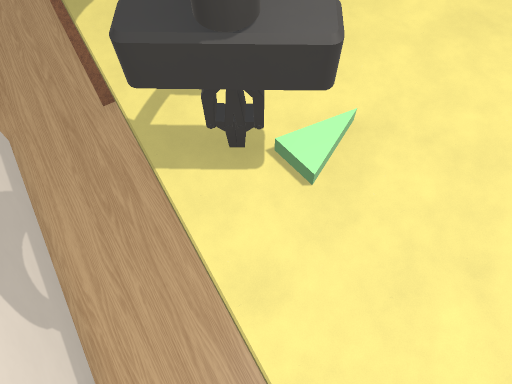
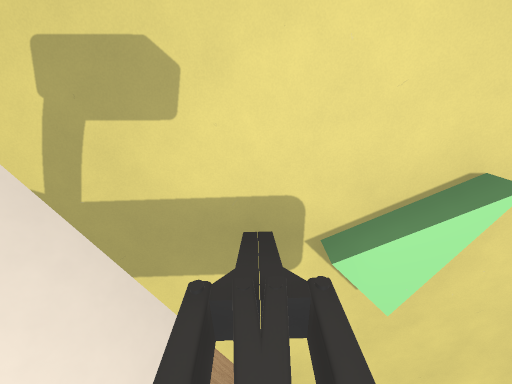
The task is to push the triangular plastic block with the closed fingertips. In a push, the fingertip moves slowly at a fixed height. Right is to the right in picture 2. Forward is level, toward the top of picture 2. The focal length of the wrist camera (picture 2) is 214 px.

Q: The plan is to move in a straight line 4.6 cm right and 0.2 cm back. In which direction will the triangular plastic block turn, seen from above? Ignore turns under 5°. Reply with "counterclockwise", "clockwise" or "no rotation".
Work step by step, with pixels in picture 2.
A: The push goes from [258, 248] to [350, 251].
In picture 2, it goes mostly right.
The center of mass is at [398, 249].
The push's line passes through the center of mass.
Pushing right, through the center of mass, slides it with almost no turn.
Answer: no rotation

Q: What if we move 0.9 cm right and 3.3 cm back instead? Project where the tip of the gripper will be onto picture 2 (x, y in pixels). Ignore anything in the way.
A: [275, 297]

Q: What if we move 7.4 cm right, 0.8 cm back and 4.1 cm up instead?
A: [481, 345]

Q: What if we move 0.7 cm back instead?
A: [258, 259]

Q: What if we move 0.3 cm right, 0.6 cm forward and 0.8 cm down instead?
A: [263, 229]

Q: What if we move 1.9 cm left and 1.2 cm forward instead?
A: [218, 227]
